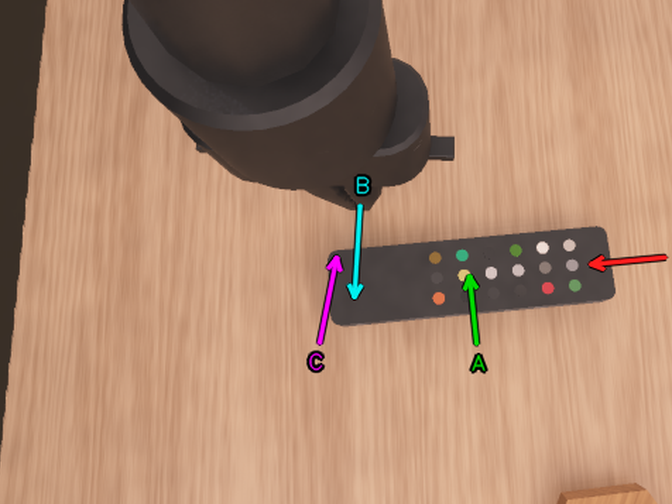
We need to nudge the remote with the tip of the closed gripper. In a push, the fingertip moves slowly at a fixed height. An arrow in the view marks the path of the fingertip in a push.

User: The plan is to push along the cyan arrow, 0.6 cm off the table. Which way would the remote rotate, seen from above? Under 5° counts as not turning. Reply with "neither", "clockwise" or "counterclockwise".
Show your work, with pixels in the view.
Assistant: The push goes from (360, 205) to (354, 297).
In the view, it goes mostly down.
The center of mass is at (470, 276).
The push's line passes left of the center of mass.
Pushing down, left of the center of mass, turns it counterclockwise.
Answer: counterclockwise
